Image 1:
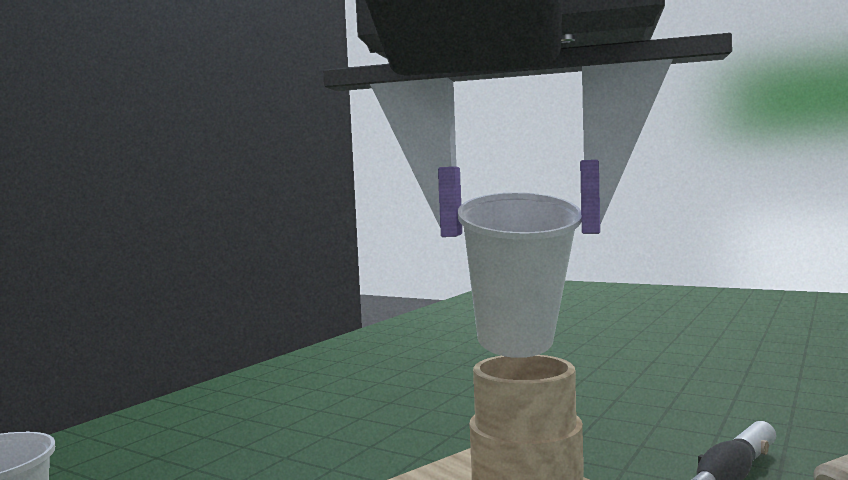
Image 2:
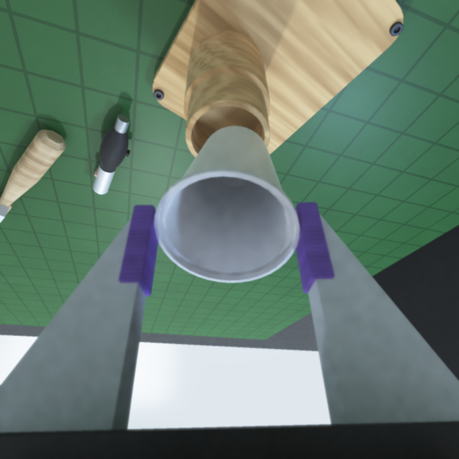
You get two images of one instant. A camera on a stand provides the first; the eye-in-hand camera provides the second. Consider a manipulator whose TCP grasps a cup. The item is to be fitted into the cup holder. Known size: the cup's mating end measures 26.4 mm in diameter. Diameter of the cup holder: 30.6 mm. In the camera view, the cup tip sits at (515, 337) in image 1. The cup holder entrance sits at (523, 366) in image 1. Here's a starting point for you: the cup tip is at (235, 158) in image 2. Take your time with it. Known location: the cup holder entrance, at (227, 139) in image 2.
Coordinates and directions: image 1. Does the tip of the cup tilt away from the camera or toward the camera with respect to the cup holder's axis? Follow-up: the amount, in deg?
17 degrees away

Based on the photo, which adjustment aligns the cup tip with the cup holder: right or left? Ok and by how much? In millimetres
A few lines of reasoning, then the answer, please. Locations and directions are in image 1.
Tip at (515, 337), cup holder at (523, 366)
Gap along the axis ≈ 10.1 mm
Pushed straight in, it lands at (516, 365)
Its miss has a component of 7.4 px left
Scale that way ≈ 2.88 px/mm
Offset = 7.4 / 2.88 = 2.6 mm
Answer: 2.6 mm right

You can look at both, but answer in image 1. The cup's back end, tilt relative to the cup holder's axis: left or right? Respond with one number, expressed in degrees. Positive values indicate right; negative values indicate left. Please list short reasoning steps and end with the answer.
Tip at (515, 337)
30 mm back along its center line: (517, 259)
If it were straight, that would be at (512, 252)
The difference has a component of 5.1 px right
At about 2.96 px/mm, that's 5.1 / 2.96 = 1.7 mm
Its back end leans asin(1.7 / 30) = 3° that way, so its tip points left
Answer: 3
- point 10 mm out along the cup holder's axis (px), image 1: (522, 338)
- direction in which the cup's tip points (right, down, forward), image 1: [0.02, 0.93, 0.37]
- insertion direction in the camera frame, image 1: [0.04, 1.00, 0.09]
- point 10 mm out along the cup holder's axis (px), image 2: (228, 156)
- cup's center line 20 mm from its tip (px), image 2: (232, 184)
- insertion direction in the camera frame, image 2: [-0.02, -0.83, 0.56]
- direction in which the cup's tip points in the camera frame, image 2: [0.07, -0.64, 0.77]
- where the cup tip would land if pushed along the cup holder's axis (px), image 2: (234, 142)

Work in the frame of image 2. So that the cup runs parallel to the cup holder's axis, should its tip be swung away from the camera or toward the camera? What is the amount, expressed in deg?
16 degrees toward

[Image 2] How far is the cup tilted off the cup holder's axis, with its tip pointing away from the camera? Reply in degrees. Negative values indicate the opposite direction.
16
